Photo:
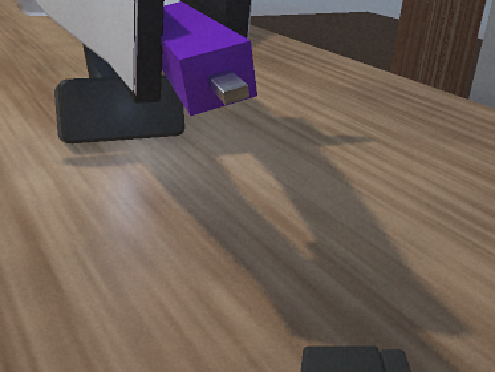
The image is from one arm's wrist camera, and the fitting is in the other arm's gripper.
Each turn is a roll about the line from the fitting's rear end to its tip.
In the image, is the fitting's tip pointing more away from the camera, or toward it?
toward

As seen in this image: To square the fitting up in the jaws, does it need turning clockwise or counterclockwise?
clockwise

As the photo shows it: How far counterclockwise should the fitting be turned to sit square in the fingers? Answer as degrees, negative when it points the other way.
-14

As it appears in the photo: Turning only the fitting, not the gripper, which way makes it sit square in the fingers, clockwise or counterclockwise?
clockwise
